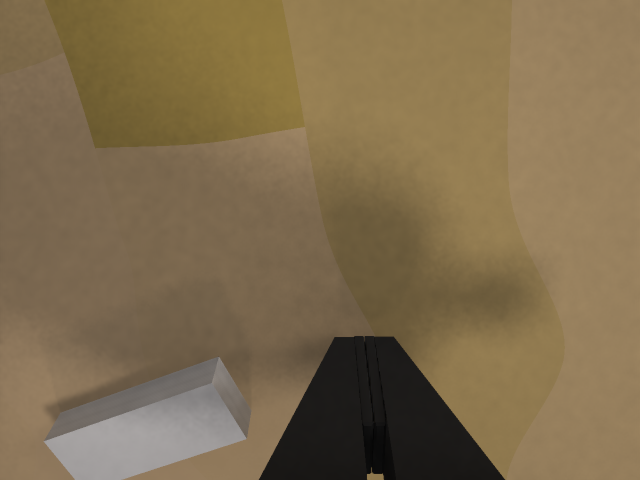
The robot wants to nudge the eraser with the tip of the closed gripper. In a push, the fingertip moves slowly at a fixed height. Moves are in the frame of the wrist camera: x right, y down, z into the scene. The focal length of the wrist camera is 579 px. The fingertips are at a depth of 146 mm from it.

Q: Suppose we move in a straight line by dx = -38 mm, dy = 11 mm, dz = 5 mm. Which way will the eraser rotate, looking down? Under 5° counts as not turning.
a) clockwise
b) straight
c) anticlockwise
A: b
